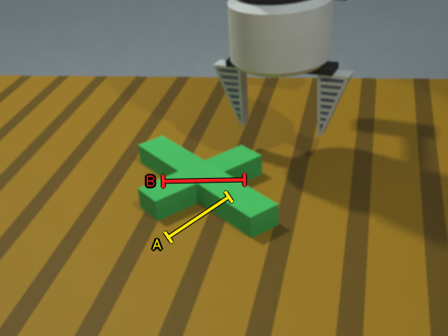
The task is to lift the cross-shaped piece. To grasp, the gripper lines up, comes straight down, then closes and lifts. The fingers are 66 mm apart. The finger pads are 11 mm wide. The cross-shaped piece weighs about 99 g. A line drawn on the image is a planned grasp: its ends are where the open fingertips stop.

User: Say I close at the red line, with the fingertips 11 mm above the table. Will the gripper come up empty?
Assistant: No
